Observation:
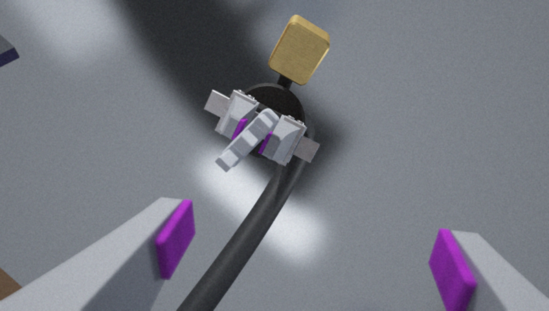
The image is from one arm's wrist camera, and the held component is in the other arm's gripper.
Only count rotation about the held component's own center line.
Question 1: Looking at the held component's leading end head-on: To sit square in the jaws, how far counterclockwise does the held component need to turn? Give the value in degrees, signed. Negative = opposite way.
18

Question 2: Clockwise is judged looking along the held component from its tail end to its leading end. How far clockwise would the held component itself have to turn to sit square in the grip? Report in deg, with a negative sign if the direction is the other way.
18

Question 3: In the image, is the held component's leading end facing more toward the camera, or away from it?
toward

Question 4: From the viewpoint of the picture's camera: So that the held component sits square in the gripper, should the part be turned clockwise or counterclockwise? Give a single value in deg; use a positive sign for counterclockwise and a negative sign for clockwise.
18
